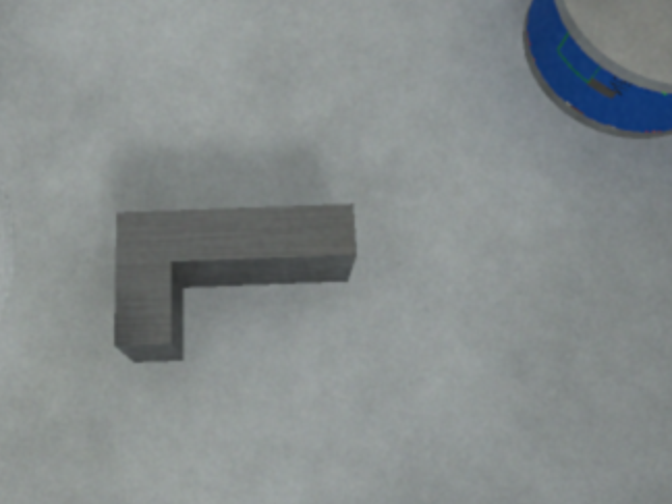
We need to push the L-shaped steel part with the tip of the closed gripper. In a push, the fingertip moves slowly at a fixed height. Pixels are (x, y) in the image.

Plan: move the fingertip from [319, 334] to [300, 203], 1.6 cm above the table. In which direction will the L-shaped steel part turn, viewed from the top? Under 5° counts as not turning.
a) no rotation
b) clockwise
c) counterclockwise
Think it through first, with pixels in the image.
In the image, it goes mostly up.
The center of mass is at [216, 265].
The push's line passes right of the center of mass.
Pushing up, right of the center of mass, turns it counterclockwise.
Answer: c
